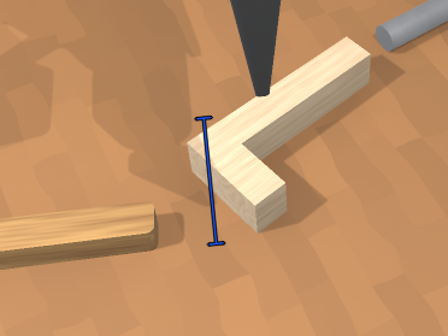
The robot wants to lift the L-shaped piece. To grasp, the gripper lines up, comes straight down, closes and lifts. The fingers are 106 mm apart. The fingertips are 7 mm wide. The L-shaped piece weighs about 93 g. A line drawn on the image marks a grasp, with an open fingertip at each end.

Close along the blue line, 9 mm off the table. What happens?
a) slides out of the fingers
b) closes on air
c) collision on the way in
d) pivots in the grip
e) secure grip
a
